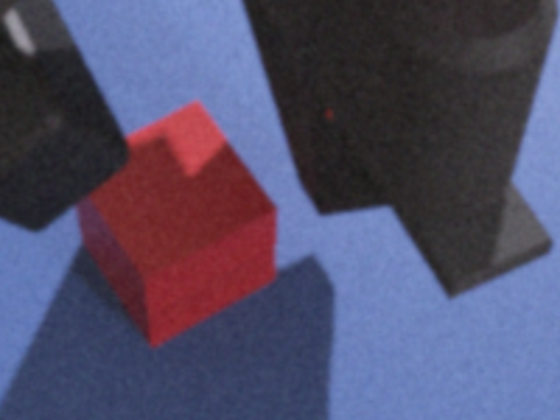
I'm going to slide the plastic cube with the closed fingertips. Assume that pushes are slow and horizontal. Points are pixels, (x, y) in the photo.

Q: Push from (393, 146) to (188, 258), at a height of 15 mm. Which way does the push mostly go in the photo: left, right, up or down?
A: left

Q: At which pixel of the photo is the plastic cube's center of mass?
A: (174, 224)

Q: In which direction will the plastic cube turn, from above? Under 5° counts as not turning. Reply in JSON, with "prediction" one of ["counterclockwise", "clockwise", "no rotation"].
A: {"prediction": "clockwise"}
